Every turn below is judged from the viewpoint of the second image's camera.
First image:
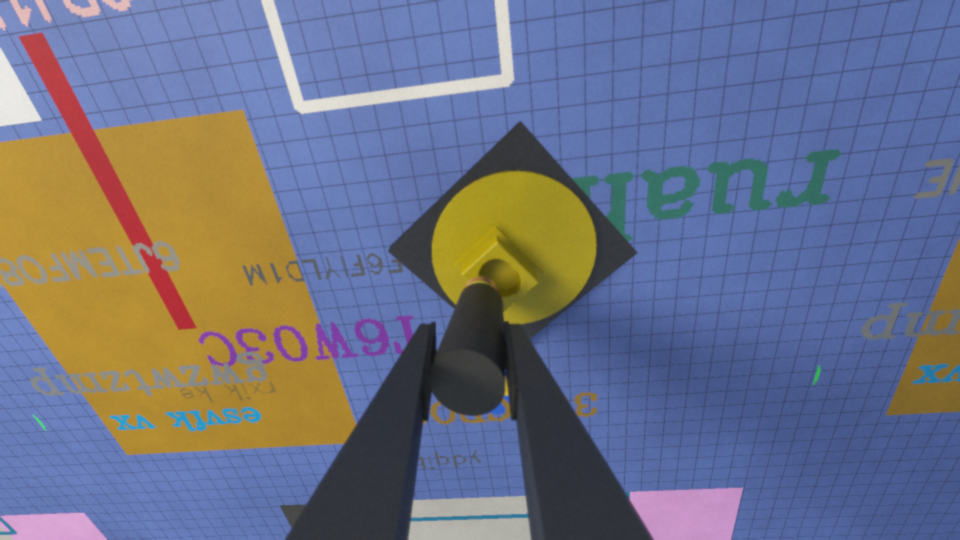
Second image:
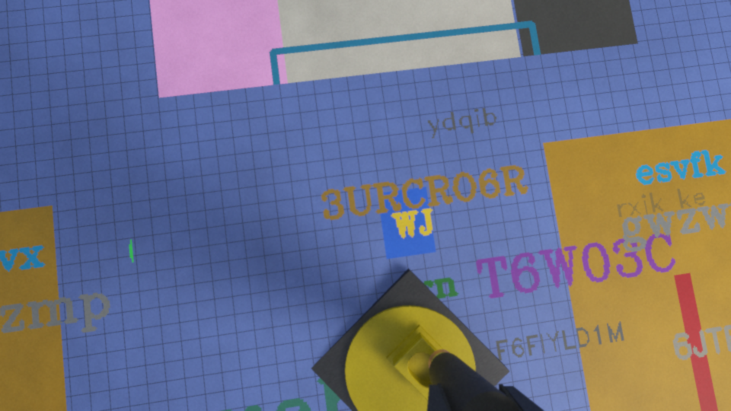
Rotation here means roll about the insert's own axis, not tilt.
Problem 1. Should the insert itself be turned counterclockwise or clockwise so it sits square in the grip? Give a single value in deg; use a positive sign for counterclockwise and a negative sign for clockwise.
-15

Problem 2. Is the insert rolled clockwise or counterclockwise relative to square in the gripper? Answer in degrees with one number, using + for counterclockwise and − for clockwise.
15
